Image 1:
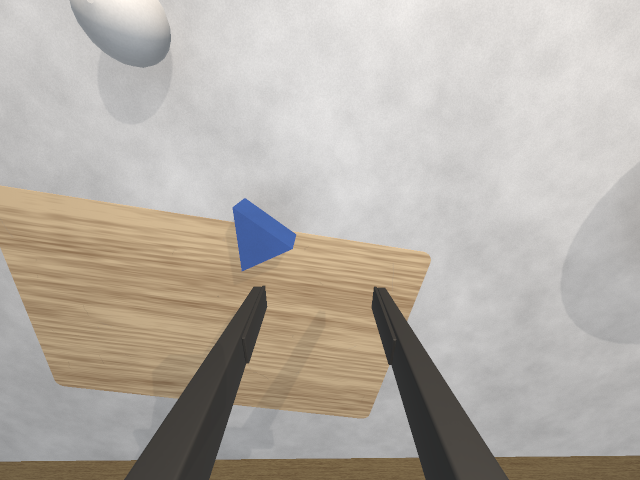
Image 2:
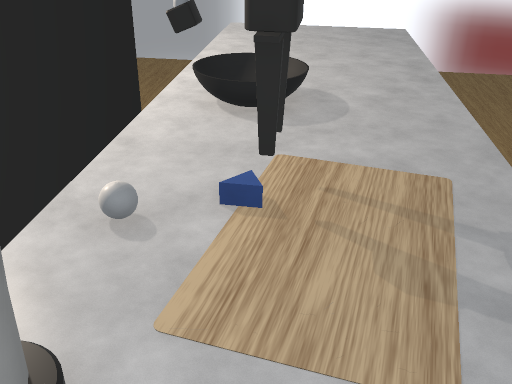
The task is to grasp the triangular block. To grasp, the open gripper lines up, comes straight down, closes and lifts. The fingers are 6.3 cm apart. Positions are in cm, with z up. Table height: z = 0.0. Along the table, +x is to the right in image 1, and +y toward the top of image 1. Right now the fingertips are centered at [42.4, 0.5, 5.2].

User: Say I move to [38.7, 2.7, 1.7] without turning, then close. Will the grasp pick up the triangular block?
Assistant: Yes
